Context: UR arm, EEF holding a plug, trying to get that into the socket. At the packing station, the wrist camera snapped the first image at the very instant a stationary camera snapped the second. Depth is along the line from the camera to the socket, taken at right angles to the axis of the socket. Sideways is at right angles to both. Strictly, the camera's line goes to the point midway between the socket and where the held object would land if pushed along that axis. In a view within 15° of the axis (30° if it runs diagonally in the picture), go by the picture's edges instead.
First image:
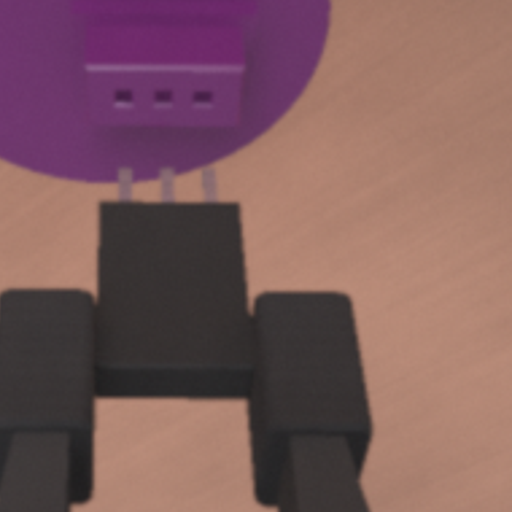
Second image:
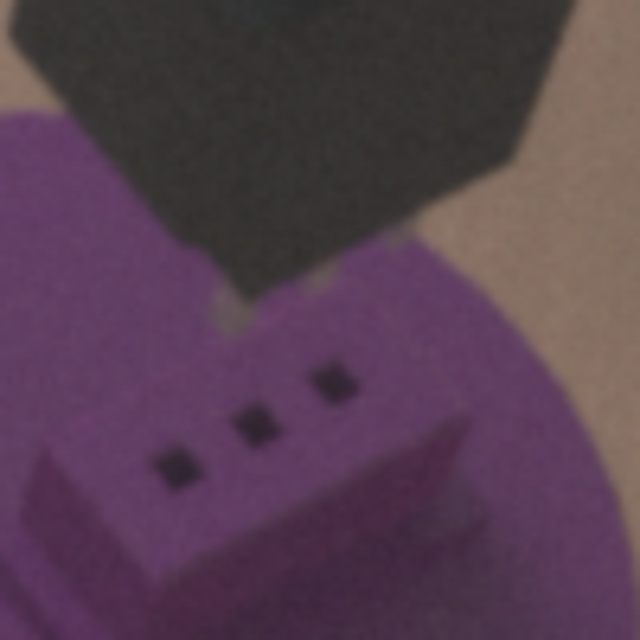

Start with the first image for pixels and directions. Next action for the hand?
It's lined up and straight, so guide it straight in.
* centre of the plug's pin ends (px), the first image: (166, 172)
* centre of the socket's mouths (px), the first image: (163, 98)
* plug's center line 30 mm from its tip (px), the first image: (173, 373)
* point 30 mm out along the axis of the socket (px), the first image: (169, 273)
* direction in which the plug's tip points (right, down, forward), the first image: [0.01, -0.72, 0.69]
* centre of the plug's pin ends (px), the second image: (311, 277)
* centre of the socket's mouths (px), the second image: (259, 424)
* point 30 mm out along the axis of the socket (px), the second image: (375, 89)
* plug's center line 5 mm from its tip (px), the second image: (331, 221)
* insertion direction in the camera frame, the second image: [-0.02, 0.57, 0.82]
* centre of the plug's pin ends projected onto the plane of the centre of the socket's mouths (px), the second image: (261, 423)
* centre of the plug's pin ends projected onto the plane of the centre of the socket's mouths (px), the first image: (164, 98)
